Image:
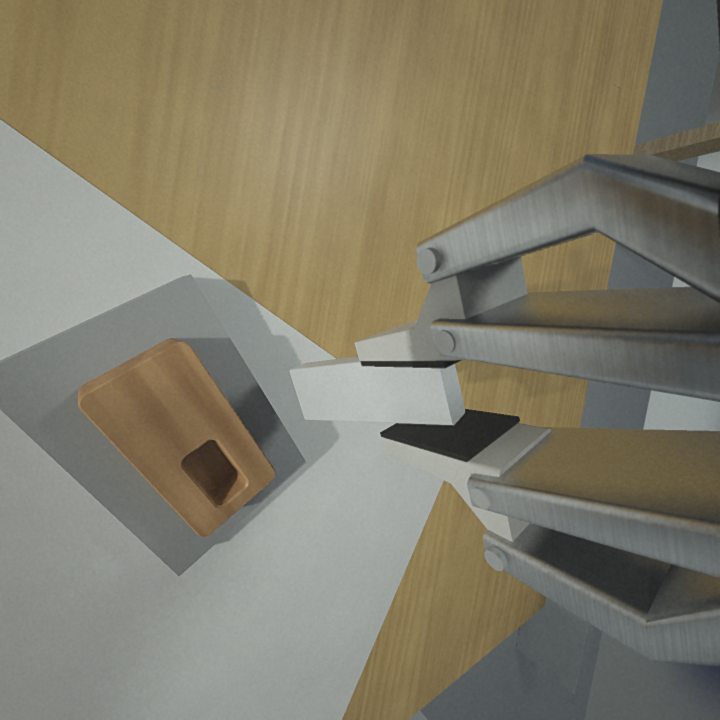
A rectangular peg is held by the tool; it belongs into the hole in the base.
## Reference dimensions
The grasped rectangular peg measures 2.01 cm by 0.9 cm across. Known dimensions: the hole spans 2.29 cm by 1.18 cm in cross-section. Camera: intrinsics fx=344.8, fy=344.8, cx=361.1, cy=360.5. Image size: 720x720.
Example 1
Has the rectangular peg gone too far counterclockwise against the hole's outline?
No

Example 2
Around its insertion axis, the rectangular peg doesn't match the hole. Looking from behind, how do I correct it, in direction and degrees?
Counter-clockwise by 16.0°

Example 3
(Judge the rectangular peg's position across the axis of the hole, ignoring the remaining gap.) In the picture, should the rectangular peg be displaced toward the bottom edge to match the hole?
Yes

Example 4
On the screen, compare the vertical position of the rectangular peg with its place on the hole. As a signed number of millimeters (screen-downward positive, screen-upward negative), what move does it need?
+23.7 mm

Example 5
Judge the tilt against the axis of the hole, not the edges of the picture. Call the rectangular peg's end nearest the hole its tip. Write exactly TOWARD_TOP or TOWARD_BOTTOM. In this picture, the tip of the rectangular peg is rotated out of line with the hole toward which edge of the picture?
TOWARD_BOTTOM

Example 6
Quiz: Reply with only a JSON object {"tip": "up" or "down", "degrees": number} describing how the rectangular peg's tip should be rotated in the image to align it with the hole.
{"tip": "up", "degrees": 11.4}

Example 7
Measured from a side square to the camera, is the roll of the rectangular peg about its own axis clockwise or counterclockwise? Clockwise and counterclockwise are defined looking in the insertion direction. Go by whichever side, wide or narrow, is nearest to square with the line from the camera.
Counterclockwise

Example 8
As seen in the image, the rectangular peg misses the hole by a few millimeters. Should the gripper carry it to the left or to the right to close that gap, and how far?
To the left, 33.2 mm

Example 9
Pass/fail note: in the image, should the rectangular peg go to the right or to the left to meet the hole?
To the left

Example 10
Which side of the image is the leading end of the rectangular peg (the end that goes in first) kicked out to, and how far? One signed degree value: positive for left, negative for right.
11.9°

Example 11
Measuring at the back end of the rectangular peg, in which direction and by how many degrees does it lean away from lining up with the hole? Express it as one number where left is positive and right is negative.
-11.9°
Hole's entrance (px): (217, 474)
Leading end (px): (305, 391)
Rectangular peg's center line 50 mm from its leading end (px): (421, 385)
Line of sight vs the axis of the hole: 29.6°
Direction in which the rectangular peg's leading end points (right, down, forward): [-0.76, 0.09, 0.64]
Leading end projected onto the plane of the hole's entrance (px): (302, 389)
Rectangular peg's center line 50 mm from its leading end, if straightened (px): (400, 429)
